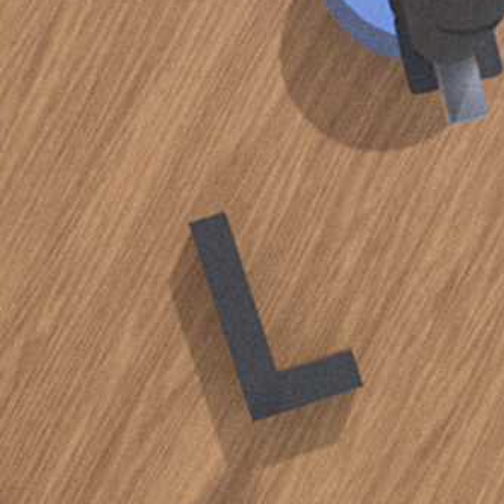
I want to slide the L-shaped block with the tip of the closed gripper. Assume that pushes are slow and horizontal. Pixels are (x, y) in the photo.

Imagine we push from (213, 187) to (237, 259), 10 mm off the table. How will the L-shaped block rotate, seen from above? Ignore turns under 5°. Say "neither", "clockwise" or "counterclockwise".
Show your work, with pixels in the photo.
In the photo, it goes mostly down.
The center of mass is at (261, 333).
The push's line passes through the center of mass.
Pushing down, through the center of mass, slides it with almost no turn.
Answer: neither
